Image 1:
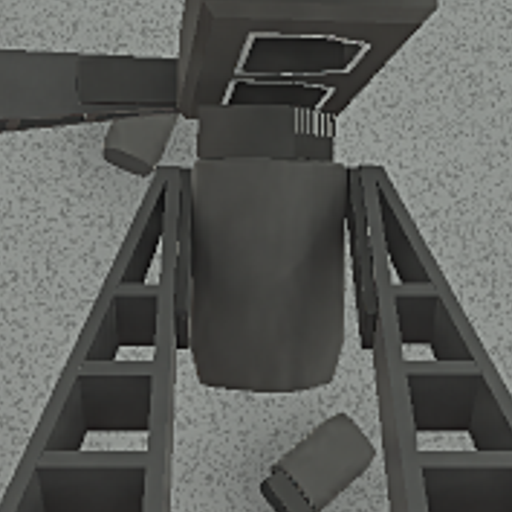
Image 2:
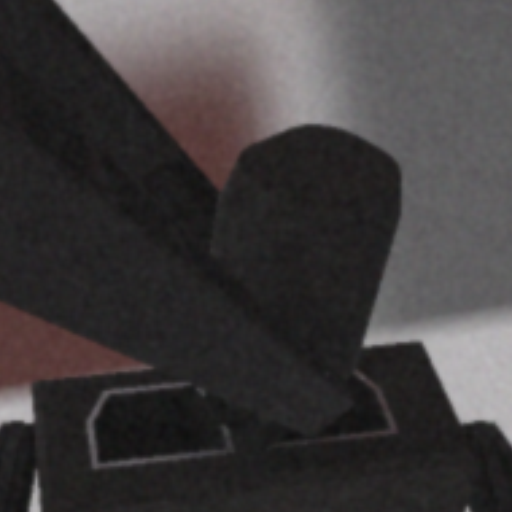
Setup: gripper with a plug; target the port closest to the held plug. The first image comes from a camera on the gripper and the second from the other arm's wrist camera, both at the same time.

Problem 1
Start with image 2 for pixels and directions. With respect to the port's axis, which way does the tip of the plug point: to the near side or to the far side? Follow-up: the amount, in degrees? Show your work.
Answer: Tip at (267, 399)
30 mm back along its center line: (303, 241)
If it were straight, that would be at (278, 241)
The difference has a component of 3.9 px to the far side
At about 4.27 px/mm, that's 3.9 / 4.27 = 0.9 mm
Its rear end leans asin(0.9 / 30) = 2° that way, so its tip points to the near side
Answer: Near side, 2 deg
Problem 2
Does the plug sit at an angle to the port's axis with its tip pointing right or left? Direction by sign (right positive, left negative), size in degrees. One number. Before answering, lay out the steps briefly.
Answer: Tip at (267, 399)
30 mm back along its center line: (303, 241)
If it were straight, that would be at (278, 241)
The difference has a component of 24.6 px right
At about 7.29 px/mm, that's 24.6 / 7.29 = 3.4 mm
Its rear end leans asin(3.4 / 30) = 7° that way, so its tip points left
Answer: -7
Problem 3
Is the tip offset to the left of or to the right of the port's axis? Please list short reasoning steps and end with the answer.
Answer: Tip at (267, 399), port at (318, 404)
Gap along the axis ≈ 4.0 mm
Pushed straight in, it lands at (266, 417)
Its miss has a component of 50.3 px left
Scale that way ≈ 6.22 px/mm
Offset = 50.3 / 6.22 = 8.1 mm
Answer: Left
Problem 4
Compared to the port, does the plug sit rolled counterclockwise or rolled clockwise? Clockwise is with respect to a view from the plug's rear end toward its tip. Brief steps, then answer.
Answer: Across its tip, its midline runs from (233, 374) to (303, 425)
Matched to the port, that would run from (258, 368) to (277, 433)
So it's rolled about 36° counterclockwise
Answer: Counterclockwise
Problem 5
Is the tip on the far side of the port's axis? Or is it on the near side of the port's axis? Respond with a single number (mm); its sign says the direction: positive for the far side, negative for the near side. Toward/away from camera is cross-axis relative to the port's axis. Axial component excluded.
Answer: -4.2
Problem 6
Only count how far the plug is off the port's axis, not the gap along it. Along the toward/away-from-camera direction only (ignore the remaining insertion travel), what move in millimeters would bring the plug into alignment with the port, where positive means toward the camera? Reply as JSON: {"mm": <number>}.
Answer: {"mm": -4.2}
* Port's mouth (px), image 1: (276, 97)
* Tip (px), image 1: (272, 109)
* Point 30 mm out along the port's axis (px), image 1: (275, 281)
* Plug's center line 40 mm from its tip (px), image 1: (267, 369)
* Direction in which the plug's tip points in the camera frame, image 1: [0.02, -1.00, 0.02]
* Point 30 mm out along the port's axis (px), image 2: (335, 252)
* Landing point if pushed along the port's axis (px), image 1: (272, 84)
